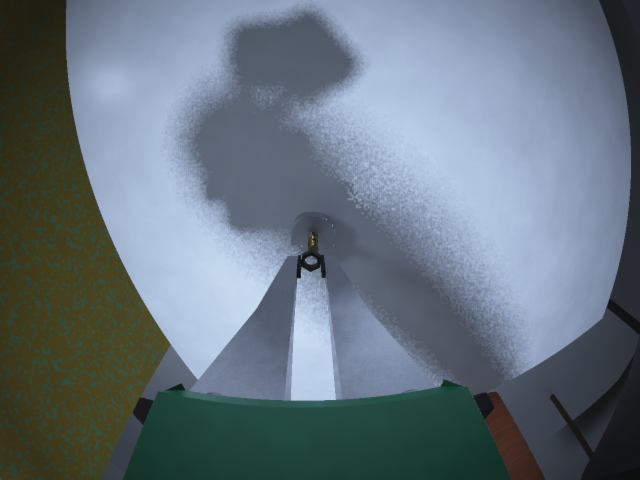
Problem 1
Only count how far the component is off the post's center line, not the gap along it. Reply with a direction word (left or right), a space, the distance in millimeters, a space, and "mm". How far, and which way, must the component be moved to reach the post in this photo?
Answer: right 0.9 mm

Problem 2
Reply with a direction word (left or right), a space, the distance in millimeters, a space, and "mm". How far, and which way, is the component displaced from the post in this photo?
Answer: left 0.9 mm

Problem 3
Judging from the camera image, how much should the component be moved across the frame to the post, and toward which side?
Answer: 0.9 mm toward the right

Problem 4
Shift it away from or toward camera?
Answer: Toward
